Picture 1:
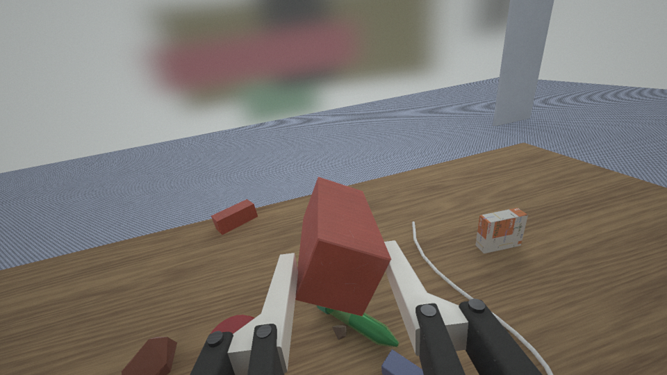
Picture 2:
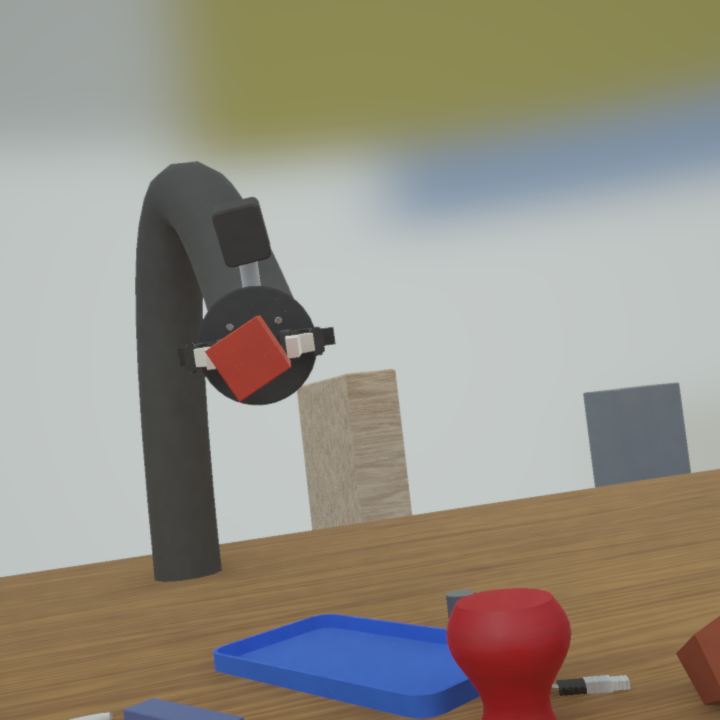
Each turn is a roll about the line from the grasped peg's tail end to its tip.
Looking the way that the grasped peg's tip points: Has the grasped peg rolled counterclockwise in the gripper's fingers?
no
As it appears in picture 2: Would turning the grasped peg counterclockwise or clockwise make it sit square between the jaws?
clockwise
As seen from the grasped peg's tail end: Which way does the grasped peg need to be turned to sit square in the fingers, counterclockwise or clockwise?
counterclockwise
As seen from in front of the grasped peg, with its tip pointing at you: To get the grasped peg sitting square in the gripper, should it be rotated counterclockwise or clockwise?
clockwise
